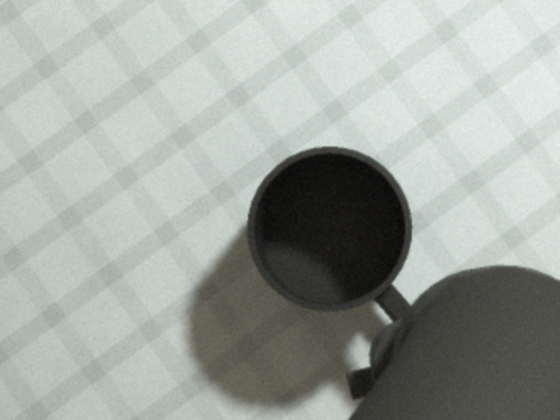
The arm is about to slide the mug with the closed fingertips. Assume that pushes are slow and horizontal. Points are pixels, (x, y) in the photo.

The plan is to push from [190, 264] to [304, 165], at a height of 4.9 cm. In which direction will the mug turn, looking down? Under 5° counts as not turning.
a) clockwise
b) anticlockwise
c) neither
a
